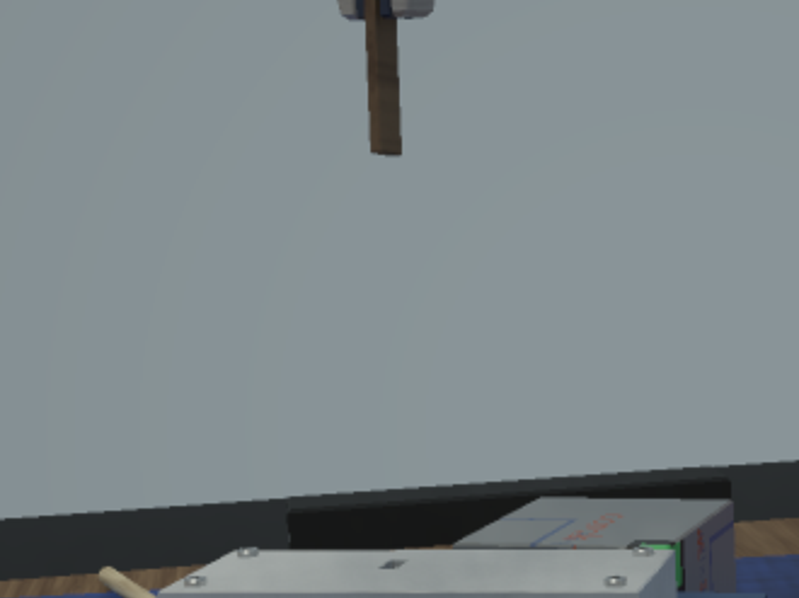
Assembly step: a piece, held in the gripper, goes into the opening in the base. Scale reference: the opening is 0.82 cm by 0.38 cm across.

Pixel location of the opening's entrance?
(393, 563)

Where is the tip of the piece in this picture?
(386, 154)

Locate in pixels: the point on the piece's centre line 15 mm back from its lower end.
(383, 80)

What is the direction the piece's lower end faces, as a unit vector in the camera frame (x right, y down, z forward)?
[0.04, 1.00, 0.00]

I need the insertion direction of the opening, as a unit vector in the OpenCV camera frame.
[0.04, 0.99, 0.14]

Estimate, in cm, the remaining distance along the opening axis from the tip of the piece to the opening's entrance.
8.18 cm

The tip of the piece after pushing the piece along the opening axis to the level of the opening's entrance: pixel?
(409, 551)

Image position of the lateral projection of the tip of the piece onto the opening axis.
(368, 155)

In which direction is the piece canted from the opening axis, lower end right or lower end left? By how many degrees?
1.1 degrees left

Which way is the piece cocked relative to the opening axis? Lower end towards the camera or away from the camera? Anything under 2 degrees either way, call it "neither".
Towards

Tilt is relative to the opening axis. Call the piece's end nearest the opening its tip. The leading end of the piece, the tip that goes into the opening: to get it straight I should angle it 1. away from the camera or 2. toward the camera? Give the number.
1

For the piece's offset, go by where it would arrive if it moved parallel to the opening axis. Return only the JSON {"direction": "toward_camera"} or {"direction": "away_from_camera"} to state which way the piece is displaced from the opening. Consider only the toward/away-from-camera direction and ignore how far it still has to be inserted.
{"direction": "away_from_camera"}

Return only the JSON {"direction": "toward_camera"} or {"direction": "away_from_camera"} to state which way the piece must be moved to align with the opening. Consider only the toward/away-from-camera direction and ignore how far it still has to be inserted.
{"direction": "toward_camera"}

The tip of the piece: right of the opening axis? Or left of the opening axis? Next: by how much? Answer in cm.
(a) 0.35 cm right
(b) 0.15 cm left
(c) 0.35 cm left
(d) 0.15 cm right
a

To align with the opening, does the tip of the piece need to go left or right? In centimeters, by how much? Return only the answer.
0.35 cm left

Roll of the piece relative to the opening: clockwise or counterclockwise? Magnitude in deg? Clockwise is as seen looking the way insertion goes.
Unclear from this view: probably between 26.0 degrees clockwise and 6.0 degrees counterclockwise. A closer look or another angle would help.
